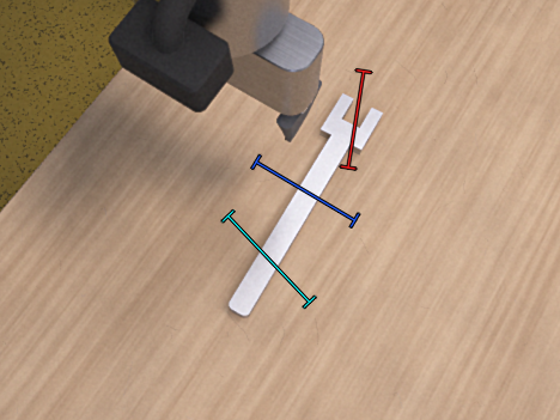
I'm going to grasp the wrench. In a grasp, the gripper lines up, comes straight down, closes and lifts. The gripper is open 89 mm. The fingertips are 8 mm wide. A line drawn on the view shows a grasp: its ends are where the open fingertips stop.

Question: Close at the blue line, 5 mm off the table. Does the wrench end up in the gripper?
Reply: Yes
